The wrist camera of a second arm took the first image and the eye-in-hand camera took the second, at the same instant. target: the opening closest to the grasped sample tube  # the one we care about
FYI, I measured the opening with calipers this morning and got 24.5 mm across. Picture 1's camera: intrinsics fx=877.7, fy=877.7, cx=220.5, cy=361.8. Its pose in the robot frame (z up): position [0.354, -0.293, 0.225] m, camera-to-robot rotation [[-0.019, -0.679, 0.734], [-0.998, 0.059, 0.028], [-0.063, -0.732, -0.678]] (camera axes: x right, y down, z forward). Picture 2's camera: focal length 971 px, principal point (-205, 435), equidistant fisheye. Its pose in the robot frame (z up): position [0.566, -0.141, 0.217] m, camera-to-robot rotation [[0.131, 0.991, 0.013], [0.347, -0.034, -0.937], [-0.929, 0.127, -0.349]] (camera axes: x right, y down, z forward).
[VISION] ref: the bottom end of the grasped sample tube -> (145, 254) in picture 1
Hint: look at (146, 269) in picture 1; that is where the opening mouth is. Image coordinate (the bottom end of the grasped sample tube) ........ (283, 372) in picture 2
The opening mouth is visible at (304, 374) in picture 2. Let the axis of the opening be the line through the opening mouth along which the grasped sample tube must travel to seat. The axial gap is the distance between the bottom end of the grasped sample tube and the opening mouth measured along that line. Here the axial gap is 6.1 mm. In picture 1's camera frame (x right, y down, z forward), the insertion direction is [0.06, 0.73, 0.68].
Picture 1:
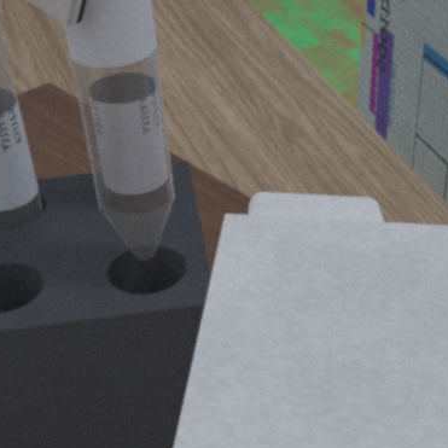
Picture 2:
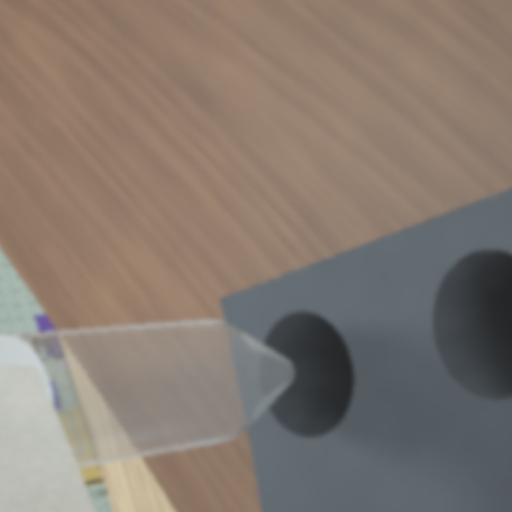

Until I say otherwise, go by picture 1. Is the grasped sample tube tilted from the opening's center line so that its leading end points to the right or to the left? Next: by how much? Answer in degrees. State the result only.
0°
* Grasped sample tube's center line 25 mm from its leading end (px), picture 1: (133, 182)
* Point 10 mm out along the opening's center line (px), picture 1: (142, 242)
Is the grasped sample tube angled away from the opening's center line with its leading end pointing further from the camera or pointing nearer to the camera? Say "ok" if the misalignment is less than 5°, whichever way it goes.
ok
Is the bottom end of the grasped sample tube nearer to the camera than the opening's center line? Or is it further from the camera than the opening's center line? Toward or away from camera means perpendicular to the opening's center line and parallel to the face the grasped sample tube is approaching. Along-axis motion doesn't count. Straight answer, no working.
Nearer
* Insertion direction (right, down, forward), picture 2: [0.93, -0.13, 0.35]
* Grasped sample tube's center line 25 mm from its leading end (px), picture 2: (192, 383)
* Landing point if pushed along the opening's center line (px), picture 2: (303, 369)
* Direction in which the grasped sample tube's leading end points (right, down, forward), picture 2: [0.93, -0.12, 0.35]
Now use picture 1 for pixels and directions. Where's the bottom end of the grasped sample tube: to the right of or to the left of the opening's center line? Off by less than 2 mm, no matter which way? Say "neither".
neither
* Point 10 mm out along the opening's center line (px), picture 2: (272, 379)
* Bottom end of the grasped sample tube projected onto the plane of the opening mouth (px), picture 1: (147, 271)
